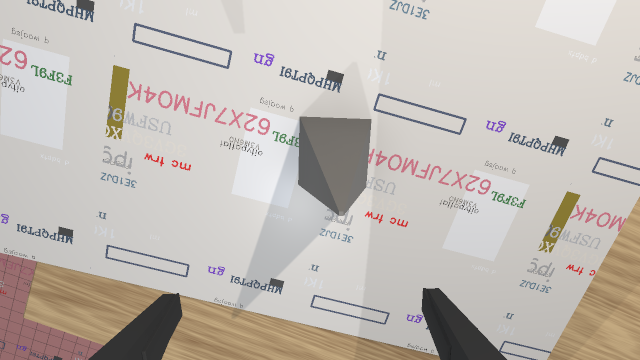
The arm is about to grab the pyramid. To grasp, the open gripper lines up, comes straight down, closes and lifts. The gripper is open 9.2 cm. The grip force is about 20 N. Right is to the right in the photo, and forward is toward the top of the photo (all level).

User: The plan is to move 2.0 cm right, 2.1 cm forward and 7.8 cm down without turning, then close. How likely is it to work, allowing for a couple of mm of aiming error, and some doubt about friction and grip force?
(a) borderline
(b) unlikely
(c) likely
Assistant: a

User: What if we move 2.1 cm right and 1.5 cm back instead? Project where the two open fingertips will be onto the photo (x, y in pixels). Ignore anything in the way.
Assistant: (238, 335) and (472, 330)

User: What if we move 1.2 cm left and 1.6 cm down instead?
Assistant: (165, 281) and (385, 276)
